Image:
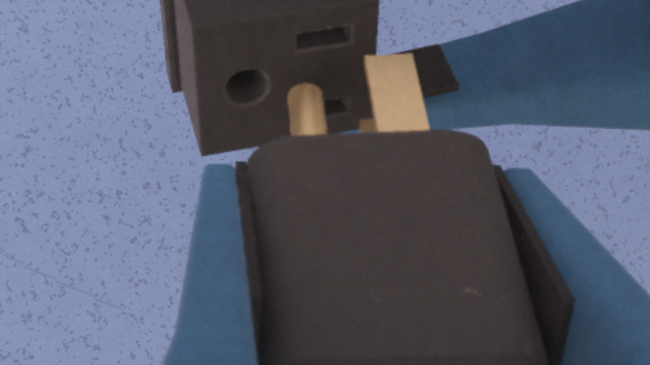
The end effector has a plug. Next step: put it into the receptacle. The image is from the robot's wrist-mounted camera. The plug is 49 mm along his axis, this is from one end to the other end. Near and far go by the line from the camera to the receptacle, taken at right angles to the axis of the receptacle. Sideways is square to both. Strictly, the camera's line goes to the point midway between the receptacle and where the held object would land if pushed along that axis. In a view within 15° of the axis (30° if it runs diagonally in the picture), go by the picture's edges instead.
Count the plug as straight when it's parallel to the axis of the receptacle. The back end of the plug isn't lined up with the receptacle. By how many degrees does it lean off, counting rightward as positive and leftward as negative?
-13°
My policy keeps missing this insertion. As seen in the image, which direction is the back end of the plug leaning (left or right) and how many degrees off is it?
Left, 13 degrees
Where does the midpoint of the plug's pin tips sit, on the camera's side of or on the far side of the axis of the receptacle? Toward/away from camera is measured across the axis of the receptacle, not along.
far side
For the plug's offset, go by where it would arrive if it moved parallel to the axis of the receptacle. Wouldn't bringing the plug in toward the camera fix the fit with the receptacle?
Yes
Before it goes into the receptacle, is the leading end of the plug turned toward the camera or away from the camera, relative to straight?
toward
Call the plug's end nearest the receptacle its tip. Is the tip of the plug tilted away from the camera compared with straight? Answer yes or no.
no
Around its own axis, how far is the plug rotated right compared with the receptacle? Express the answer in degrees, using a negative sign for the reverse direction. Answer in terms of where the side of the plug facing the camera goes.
-1
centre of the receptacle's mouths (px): (287, 81)
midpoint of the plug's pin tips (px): (347, 90)
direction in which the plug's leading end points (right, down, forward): [-0.01, -0.69, 0.73]
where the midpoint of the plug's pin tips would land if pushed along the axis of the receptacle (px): (340, 76)
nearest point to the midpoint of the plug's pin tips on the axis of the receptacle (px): (293, 95)
